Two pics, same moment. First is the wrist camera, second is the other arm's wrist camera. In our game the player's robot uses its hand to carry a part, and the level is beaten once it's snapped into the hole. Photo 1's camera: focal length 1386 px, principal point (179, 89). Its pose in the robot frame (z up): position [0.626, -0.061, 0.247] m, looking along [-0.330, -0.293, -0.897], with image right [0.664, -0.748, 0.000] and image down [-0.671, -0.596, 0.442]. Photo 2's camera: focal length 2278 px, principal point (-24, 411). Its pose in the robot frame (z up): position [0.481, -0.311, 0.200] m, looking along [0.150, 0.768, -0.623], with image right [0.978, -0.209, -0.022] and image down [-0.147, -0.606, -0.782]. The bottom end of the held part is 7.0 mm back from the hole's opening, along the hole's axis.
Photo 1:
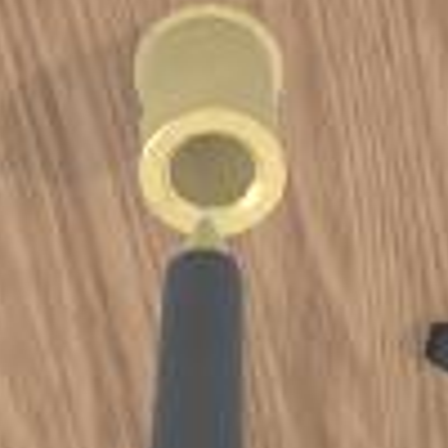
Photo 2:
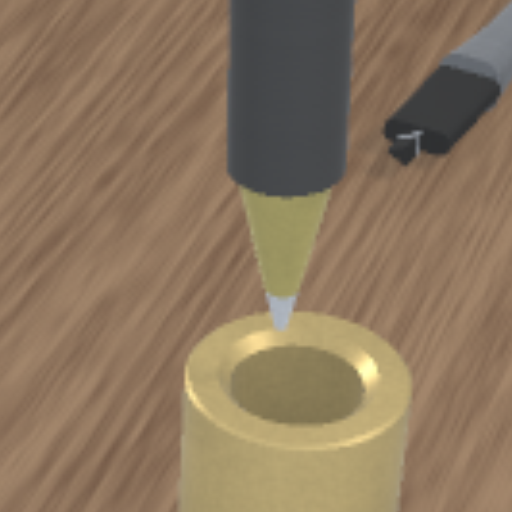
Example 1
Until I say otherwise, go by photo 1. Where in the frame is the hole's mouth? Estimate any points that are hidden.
(212, 176)
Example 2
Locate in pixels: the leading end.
(206, 212)
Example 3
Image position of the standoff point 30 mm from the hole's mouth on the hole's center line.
(217, 284)
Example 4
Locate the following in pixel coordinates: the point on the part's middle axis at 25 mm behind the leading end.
(202, 307)
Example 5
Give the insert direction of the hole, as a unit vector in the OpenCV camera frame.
[0.00, -0.44, 0.90]
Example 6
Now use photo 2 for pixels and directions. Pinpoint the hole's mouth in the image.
(298, 375)
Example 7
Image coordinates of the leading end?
(280, 327)
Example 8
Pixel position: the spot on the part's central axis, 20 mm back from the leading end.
(286, 154)
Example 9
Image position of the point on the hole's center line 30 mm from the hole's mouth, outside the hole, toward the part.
(319, 122)
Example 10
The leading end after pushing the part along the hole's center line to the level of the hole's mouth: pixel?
(276, 382)
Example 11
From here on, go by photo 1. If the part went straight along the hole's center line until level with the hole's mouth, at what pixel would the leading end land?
(205, 189)
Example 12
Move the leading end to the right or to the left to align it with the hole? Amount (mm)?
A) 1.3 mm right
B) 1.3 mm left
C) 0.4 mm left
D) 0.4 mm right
A
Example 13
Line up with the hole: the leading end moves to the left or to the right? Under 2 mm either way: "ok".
ok
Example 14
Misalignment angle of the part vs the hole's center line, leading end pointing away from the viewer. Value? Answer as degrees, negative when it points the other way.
0
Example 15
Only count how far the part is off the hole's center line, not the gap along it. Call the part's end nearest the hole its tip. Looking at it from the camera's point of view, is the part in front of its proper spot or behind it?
behind
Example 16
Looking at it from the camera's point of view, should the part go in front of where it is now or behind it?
front
